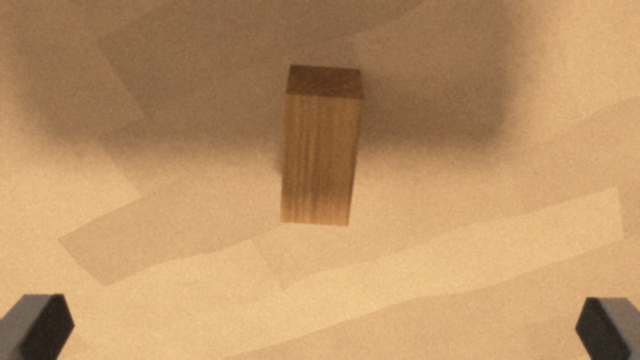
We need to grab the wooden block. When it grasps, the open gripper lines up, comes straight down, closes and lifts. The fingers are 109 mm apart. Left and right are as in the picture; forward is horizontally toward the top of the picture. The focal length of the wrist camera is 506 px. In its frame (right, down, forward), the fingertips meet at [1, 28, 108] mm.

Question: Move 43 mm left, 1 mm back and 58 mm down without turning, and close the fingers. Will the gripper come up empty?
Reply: Yes.
